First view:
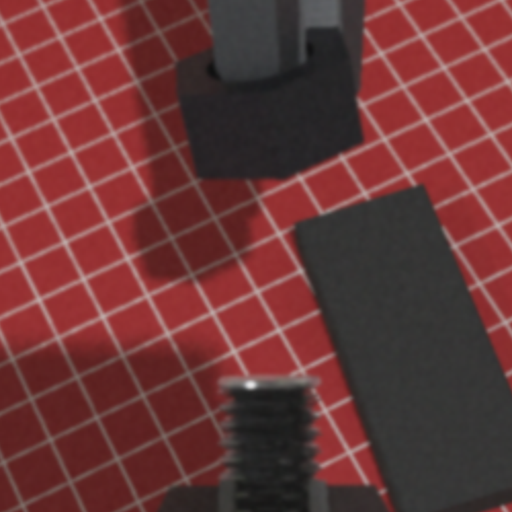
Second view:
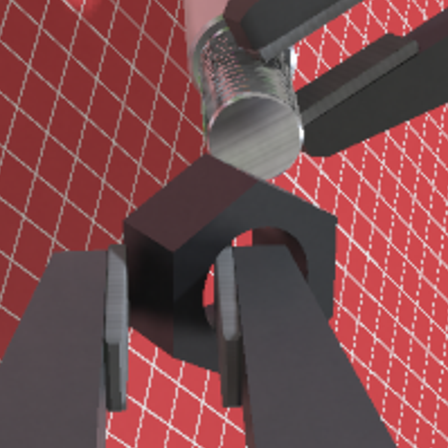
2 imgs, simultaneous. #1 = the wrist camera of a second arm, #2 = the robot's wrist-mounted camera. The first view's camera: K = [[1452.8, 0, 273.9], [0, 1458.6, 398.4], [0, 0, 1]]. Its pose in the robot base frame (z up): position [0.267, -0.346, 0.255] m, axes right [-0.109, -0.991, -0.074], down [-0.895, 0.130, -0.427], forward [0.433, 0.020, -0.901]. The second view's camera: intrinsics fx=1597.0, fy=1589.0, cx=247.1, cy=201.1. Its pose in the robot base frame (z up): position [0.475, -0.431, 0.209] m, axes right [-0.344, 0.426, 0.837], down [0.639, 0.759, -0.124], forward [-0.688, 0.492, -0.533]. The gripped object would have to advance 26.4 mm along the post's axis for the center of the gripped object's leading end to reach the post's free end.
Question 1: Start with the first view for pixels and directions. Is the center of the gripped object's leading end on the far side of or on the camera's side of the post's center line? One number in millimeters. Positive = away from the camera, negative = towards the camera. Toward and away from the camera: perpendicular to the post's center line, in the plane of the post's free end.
7.2
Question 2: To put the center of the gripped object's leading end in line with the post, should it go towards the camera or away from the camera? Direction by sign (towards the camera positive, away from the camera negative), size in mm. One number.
7.2
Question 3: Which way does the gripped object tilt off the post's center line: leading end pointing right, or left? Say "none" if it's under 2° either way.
Right
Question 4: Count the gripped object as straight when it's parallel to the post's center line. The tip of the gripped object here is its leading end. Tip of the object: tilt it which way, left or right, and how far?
10.6° to the left
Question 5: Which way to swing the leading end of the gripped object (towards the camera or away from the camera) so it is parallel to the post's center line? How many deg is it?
Towards, 28.3°
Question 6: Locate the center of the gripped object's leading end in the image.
(277, 144)
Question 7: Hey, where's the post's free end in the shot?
(269, 377)
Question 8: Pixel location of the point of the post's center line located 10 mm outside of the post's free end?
(268, 287)
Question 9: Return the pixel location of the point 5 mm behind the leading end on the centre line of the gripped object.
(269, 103)
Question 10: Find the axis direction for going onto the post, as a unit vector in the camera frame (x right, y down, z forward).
[0.01, 1.00, 0.06]
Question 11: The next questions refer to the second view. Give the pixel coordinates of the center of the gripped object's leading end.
(202, 252)
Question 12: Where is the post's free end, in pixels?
(254, 139)
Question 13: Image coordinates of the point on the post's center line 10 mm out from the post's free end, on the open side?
(260, 171)
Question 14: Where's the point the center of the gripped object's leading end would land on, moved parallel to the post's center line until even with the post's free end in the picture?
(195, 156)
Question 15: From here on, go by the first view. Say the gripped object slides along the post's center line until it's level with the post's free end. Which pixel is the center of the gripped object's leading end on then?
(280, 374)
